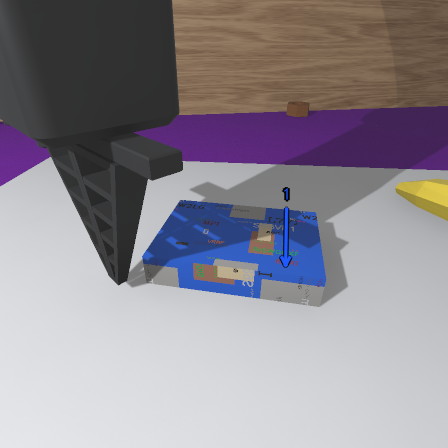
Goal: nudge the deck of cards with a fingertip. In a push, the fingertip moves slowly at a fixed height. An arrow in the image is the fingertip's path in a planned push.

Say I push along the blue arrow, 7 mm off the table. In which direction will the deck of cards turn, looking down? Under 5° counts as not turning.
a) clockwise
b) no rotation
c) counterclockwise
a
